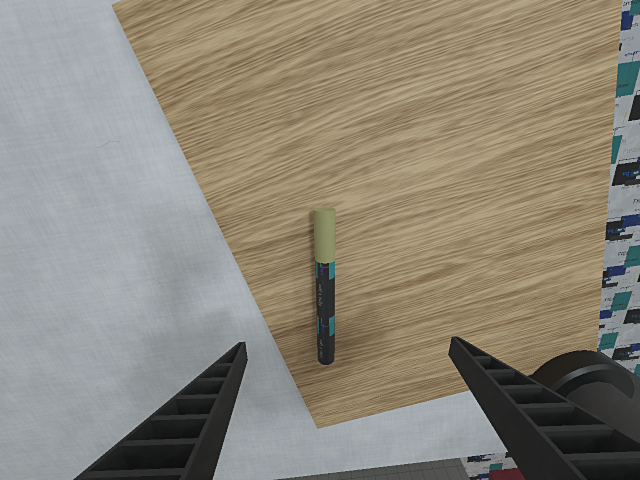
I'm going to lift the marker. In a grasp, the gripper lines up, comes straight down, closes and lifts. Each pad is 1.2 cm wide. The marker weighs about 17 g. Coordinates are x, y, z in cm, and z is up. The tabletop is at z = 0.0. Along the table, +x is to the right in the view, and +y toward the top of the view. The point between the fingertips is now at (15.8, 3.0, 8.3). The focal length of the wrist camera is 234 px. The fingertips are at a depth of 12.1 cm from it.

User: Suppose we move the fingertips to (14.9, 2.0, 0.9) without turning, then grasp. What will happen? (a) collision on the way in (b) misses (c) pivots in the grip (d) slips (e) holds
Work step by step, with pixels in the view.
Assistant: Open fingertips: (261, 291) and (388, 288)
Their height above the table: 0.9 cm
Way in: clear.
The fingers overlap it by 0.7 cm from their tips.
Width at the pads: 1.5 cm
Once gripped, the pads press on it about 5° from head-on.
Weight: about 17 g
Center of mass: (325, 291), 0.2 cm horizontally from the middle of where it's gripped
The pads can hold that.
Answer: e

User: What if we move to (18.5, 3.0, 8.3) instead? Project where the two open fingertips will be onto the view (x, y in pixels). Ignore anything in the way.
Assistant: (301, 350) and (502, 344)

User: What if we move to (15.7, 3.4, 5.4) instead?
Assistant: (257, 309) and (424, 305)

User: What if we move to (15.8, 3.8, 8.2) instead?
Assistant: (245, 335) and (450, 330)

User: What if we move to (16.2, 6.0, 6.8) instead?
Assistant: (256, 283) and (450, 279)

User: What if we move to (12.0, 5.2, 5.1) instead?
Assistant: (194, 282) and (367, 278)

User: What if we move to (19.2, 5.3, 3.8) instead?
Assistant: (313, 270) and (469, 266)

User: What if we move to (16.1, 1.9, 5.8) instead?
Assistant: (265, 333) and (431, 329)

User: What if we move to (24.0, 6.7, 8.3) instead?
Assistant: (415, 284) and (633, 279)
